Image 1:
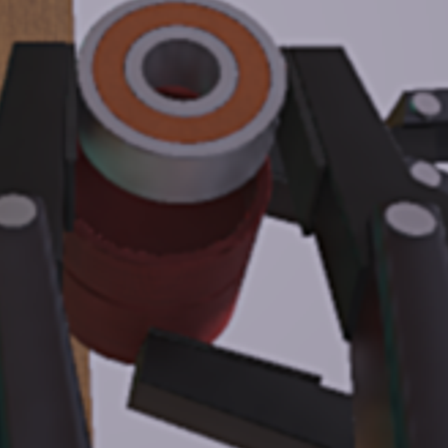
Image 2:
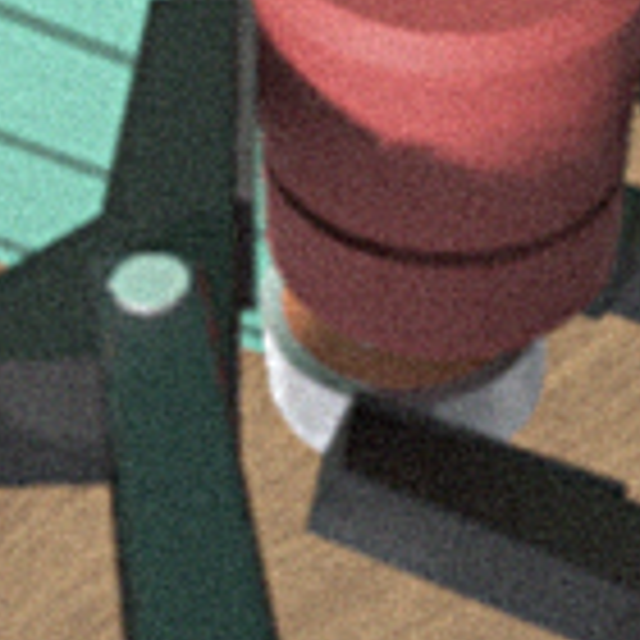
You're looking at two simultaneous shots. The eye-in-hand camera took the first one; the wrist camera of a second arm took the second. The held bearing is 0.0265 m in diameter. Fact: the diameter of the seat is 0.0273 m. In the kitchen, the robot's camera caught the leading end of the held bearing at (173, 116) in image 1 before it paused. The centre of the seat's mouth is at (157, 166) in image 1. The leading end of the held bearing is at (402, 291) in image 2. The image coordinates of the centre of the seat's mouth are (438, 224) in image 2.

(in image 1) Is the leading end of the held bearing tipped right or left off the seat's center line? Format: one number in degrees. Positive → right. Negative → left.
0

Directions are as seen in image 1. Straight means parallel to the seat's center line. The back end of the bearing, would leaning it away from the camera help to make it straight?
Yes

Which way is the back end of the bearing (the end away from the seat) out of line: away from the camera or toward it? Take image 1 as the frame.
Toward it

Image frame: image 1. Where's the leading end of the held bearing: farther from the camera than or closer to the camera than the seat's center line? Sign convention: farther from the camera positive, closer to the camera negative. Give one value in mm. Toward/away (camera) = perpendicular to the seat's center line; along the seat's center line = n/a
3.1

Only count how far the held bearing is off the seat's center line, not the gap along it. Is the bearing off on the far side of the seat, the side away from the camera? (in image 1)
Yes

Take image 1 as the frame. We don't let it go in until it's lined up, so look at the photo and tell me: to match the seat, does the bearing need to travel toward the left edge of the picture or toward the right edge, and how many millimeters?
Toward the left edge, 1.1 mm

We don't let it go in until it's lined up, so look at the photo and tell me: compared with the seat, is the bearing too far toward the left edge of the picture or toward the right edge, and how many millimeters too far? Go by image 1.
Toward the right edge, 1.1 mm
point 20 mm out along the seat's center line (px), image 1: (170, 74)
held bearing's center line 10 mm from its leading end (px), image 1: (180, 71)
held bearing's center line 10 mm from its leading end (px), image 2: (405, 360)
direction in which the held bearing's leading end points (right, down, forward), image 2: [-0.11, -0.75, -0.66]
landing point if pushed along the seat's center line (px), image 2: (404, 233)
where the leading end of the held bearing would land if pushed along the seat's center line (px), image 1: (168, 149)

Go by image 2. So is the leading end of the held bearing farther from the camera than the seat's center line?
no

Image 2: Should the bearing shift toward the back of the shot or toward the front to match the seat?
Toward the back
